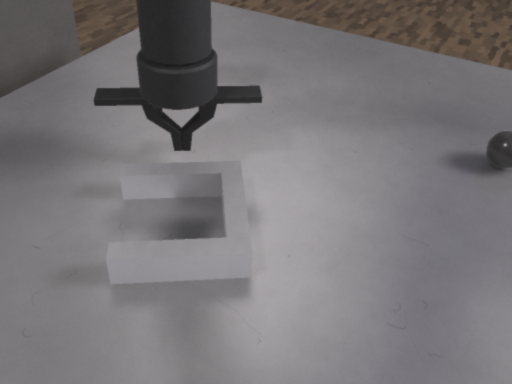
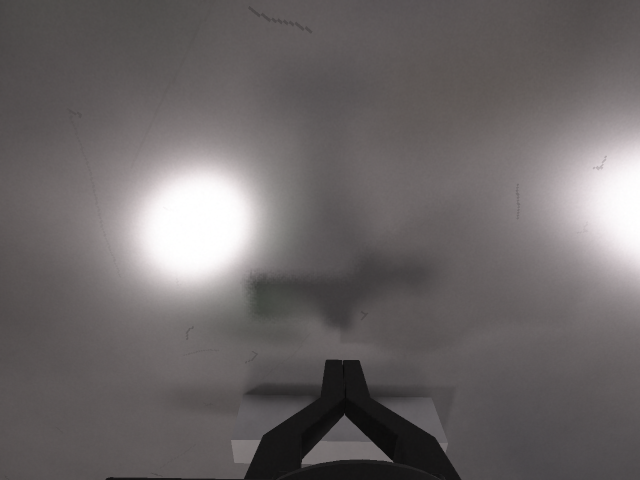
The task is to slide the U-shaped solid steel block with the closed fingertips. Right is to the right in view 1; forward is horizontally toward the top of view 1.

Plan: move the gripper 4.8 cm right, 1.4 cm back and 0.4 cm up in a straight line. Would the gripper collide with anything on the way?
No.
